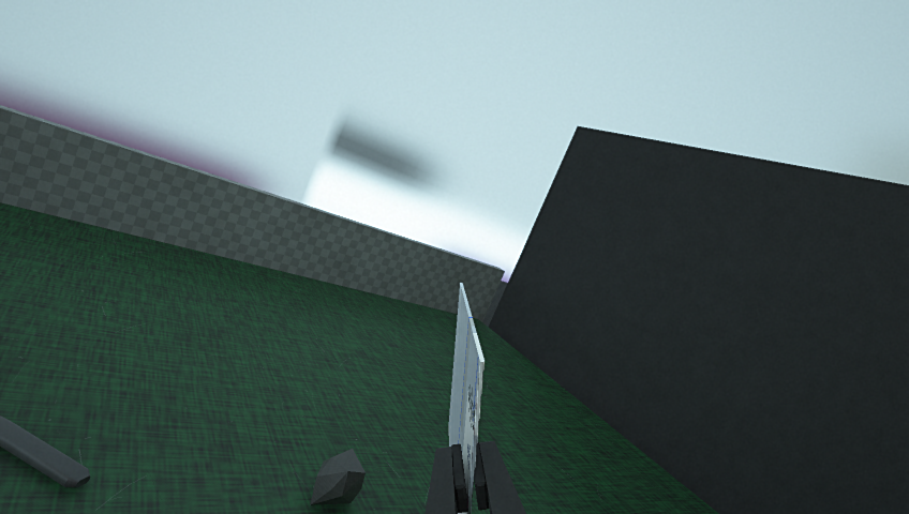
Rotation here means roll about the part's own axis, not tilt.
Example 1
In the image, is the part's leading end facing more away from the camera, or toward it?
away
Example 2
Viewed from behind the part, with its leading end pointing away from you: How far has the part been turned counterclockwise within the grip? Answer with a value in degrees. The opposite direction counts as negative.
-11
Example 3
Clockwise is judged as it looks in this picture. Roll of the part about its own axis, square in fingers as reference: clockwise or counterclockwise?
clockwise
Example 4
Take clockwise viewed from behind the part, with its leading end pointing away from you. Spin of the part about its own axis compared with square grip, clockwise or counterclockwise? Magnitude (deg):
11 degrees clockwise
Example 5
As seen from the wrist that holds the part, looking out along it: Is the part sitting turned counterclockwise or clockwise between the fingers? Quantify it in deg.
11 degrees clockwise
